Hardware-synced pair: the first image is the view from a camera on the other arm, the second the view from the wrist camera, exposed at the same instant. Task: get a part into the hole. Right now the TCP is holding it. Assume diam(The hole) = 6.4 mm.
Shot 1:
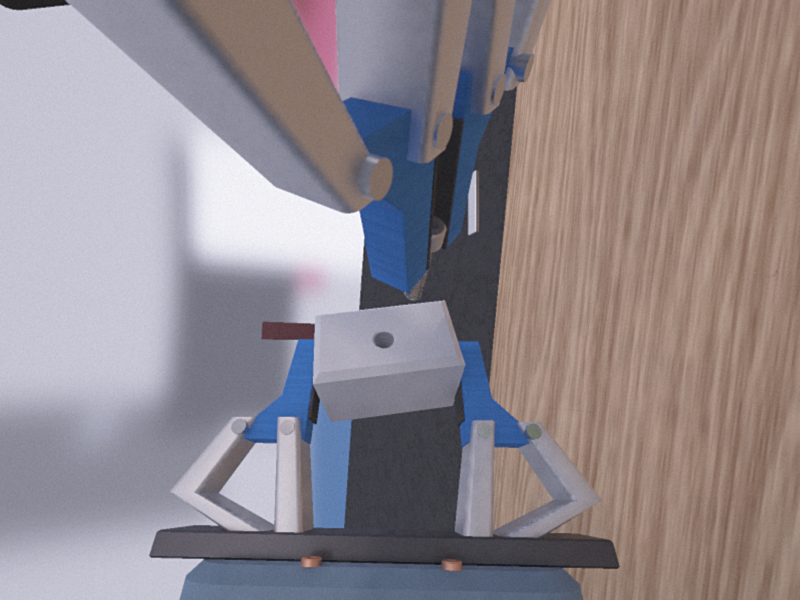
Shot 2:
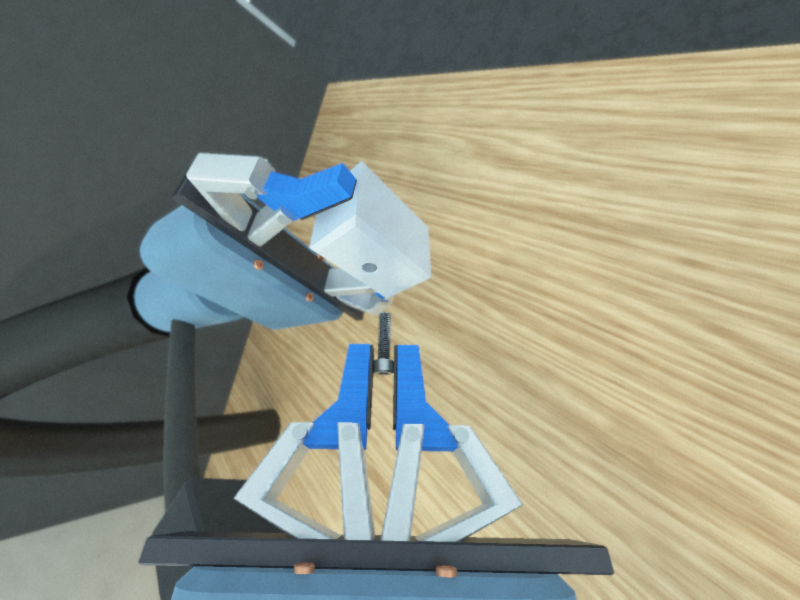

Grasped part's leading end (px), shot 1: (413, 293)
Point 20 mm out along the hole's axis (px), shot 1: (380, 296)
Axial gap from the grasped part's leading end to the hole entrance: 18.3 mm
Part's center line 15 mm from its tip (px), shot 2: (384, 349)
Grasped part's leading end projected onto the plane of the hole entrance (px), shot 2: (386, 277)
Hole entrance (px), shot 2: (369, 268)
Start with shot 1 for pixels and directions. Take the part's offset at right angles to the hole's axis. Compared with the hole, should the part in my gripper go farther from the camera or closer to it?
It should go closer to the camera.
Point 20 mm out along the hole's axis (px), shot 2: (366, 309)
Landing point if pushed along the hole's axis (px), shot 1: (411, 332)
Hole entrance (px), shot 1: (383, 339)
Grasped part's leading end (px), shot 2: (385, 313)
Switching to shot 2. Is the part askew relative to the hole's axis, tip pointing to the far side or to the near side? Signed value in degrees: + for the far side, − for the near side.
-8
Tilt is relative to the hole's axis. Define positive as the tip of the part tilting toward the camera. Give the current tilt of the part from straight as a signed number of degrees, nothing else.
8
